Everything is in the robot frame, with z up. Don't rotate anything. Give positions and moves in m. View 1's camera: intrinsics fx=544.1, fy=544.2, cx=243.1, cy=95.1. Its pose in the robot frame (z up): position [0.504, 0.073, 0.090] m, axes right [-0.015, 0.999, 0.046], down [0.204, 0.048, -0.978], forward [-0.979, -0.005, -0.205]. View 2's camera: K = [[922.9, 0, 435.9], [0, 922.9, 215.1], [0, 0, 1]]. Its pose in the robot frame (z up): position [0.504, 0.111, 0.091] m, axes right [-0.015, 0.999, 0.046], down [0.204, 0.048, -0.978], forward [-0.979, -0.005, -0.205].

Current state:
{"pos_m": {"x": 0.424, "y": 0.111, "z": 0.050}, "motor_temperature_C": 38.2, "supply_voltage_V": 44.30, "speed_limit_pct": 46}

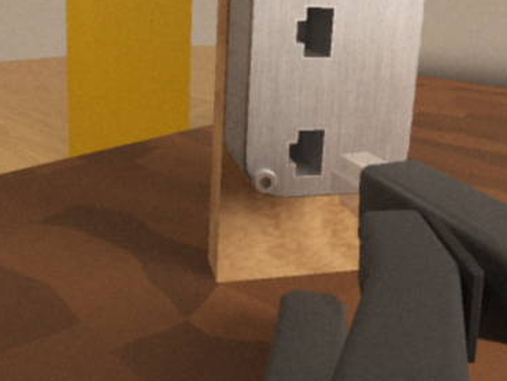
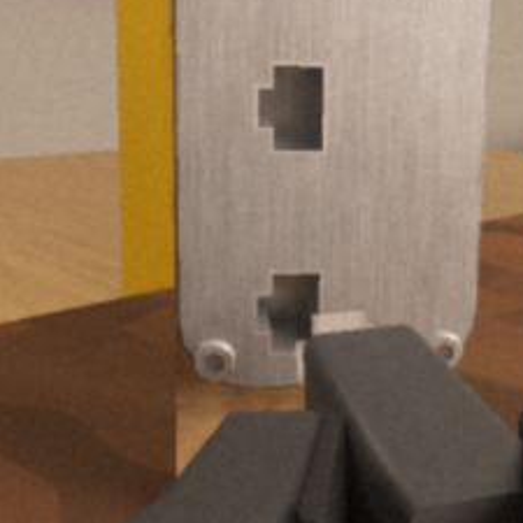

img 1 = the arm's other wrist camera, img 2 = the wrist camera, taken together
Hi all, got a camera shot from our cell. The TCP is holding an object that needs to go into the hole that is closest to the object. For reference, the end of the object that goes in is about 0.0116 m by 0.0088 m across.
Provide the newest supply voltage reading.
44.30 V

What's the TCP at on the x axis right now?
0.424 m

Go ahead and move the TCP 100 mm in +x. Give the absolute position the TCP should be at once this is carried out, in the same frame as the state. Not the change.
{"x": 0.524, "y": 0.111, "z": 0.050}

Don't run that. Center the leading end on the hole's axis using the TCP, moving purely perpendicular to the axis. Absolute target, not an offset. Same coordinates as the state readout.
{"x": 0.425, "y": 0.107, "z": 0.051}
